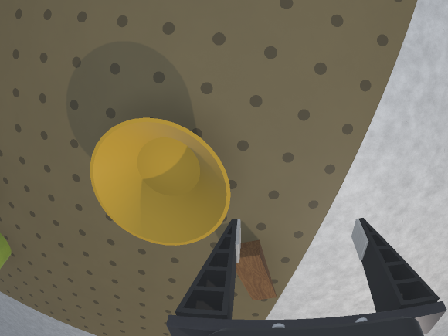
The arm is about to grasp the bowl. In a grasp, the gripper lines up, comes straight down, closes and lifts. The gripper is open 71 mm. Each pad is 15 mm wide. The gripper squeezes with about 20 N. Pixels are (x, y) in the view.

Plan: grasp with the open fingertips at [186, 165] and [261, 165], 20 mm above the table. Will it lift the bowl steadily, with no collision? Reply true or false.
false
